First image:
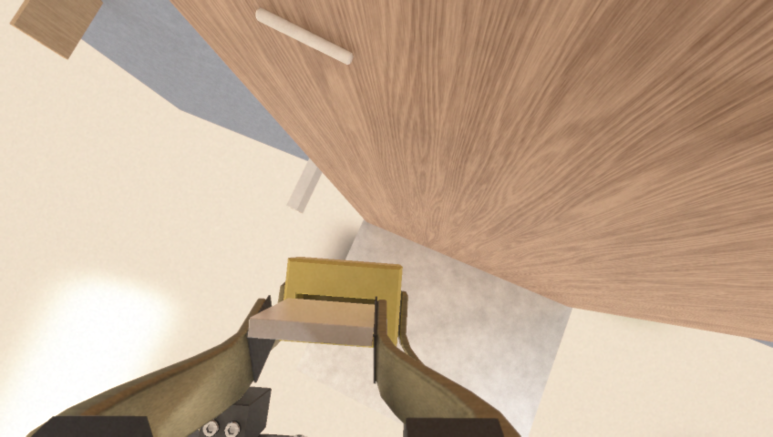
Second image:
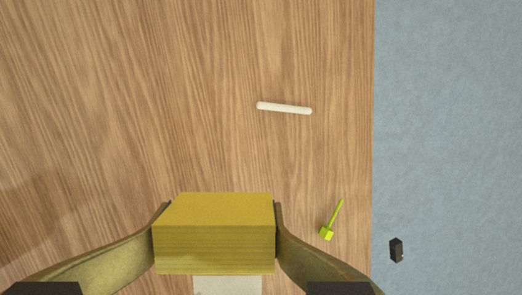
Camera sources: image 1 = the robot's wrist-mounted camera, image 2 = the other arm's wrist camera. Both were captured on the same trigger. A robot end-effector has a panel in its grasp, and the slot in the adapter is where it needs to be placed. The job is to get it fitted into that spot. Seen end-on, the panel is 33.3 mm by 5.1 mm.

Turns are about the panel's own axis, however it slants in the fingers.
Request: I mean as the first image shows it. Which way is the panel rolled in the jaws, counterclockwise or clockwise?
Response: clockwise

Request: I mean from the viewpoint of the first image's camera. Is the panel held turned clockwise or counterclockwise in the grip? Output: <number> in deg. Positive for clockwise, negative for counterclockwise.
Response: 4

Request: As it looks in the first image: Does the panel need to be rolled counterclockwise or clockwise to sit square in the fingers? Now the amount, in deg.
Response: counterclockwise, 4°

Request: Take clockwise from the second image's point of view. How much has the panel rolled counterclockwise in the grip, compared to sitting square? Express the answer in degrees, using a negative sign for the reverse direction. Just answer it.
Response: 4

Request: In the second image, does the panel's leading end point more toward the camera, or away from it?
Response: toward
